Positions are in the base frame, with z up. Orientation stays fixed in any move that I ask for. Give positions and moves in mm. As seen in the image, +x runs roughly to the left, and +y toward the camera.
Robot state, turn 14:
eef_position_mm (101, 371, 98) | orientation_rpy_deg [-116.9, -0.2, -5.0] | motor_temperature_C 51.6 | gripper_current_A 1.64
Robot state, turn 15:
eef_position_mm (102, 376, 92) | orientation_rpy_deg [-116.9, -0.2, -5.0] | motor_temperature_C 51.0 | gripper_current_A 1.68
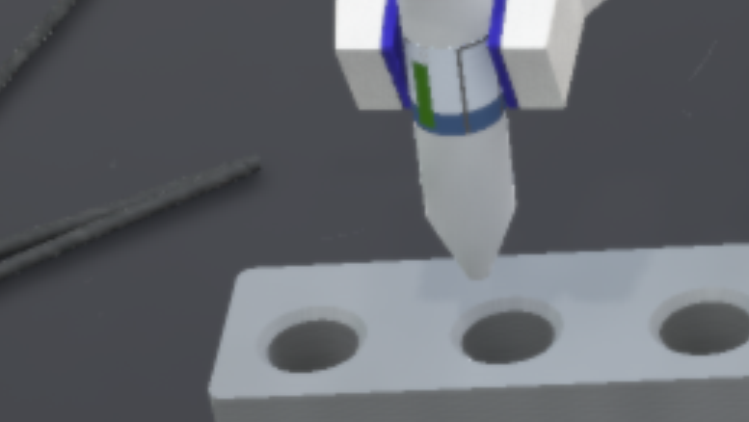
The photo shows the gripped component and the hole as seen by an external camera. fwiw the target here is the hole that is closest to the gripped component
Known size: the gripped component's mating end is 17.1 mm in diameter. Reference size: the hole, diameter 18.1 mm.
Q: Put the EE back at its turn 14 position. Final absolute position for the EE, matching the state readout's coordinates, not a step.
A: (101, 371, 98)

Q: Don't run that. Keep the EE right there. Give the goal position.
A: (102, 376, 92)
